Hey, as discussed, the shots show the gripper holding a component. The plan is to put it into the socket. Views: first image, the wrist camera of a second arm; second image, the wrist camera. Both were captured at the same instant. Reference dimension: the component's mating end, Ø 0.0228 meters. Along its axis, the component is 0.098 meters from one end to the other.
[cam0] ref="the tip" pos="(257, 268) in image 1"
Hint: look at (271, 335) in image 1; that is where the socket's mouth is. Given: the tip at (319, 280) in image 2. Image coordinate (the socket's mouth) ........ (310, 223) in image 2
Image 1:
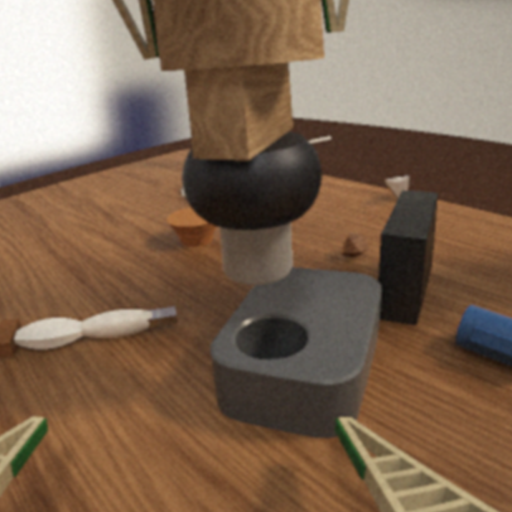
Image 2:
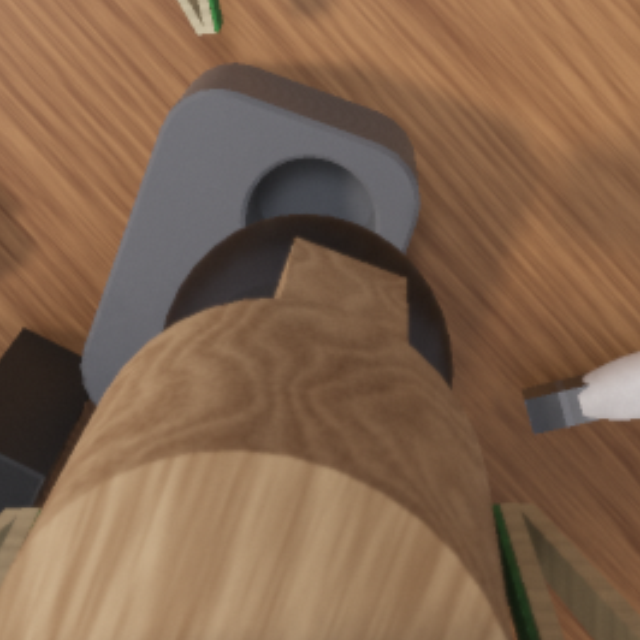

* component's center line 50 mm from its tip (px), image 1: (247, 115)
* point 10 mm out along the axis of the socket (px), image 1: (270, 312)
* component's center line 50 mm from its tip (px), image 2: (293, 428)
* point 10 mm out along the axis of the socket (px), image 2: (306, 241)
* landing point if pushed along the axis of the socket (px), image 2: (327, 226)
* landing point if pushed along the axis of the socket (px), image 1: (262, 335)

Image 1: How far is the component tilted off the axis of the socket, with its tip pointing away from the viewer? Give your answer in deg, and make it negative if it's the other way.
1

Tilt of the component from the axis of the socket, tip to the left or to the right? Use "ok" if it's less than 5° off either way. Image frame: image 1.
ok

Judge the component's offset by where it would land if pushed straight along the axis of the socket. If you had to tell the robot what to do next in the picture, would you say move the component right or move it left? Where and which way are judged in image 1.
I'd say move it right.

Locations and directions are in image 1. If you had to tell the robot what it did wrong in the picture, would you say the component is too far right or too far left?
I'd say it's too far left.

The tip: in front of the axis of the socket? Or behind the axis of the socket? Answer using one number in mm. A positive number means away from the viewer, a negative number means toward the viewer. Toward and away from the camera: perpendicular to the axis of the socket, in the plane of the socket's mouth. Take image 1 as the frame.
0.5

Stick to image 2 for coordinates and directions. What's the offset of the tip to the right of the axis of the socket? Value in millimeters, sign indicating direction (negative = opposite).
3.4
